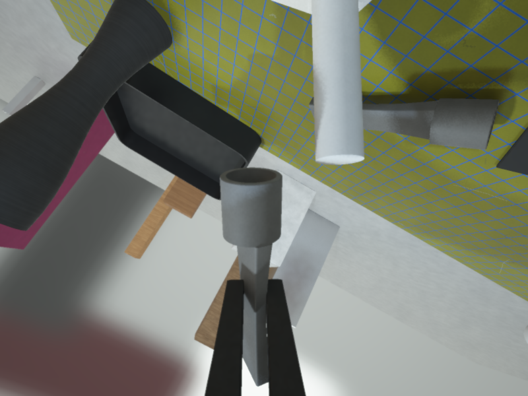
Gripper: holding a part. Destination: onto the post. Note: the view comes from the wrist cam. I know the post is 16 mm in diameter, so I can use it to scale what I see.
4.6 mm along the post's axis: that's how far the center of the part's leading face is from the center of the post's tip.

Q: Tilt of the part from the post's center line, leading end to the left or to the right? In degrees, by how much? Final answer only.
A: 3 deg right
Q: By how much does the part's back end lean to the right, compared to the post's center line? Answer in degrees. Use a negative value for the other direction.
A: -3
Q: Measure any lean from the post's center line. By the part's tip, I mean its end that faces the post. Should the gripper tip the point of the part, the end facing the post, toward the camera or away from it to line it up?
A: Away from it
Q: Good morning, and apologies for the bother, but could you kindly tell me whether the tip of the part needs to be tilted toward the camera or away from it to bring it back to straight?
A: Away
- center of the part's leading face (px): (251, 175)
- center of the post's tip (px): (339, 160)
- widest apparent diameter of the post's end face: 49 px
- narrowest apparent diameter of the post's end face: 10 px
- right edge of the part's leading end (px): (282, 176)
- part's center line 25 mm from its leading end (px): (252, 240)
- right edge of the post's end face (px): (363, 159)
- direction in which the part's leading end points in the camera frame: [0.00, -0.94, -0.35]
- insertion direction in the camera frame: [-0.01, -1.00, 0.09]
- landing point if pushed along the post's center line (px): (251, 161)
